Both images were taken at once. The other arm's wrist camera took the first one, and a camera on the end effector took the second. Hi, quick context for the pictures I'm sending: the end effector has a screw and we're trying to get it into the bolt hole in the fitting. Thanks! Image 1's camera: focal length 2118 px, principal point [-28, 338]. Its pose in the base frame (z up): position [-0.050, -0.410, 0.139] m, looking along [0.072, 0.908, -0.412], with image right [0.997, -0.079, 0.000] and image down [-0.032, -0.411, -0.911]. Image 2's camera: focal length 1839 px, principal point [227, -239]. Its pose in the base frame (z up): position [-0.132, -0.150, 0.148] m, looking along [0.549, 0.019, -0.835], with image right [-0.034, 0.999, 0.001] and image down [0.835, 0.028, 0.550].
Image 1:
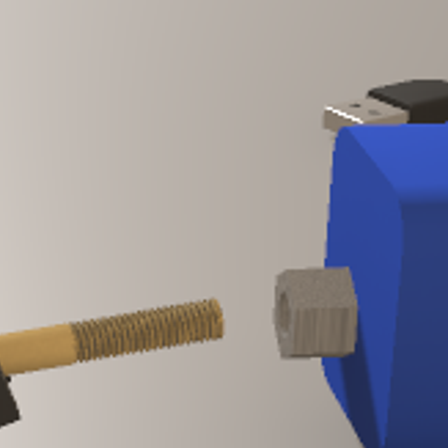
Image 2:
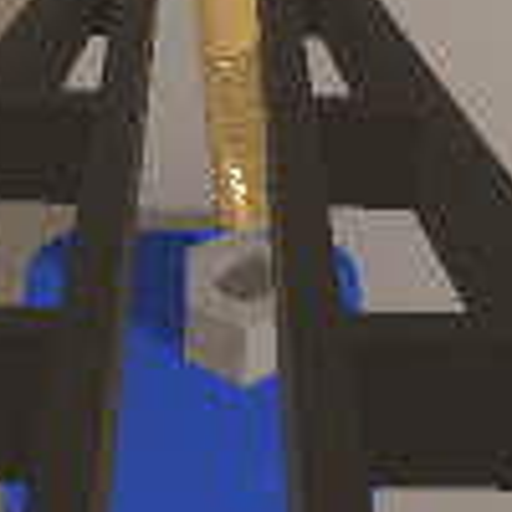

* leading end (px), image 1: [218, 318]
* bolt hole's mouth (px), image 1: [284, 314]
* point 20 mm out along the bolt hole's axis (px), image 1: [142, 319]
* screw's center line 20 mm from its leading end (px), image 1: [79, 342]
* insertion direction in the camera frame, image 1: [1.00, -0.04, 0.08]
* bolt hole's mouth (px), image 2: [244, 276]
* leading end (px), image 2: [246, 210]
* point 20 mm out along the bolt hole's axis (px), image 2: [250, 133]
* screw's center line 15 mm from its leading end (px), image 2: [233, 89]
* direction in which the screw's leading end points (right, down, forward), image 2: [0.08, 0.88, 0.47]
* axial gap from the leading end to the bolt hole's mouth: 9.4 mm
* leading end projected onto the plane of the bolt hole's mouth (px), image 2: [243, 275]
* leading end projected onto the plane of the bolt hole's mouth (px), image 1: [284, 315]
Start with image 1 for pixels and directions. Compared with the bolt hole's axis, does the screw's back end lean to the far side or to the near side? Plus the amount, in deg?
3 degrees to the near side
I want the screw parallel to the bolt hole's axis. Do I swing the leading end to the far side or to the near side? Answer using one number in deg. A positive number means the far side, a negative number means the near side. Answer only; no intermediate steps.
-3
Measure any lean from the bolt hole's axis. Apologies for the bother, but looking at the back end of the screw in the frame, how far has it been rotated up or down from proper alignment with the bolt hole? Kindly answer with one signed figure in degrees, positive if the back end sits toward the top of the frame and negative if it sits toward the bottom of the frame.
-7°
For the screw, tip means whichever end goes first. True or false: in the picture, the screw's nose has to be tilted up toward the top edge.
False
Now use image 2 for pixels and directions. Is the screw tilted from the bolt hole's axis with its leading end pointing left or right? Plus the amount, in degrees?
6 degrees right
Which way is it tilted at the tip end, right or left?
right
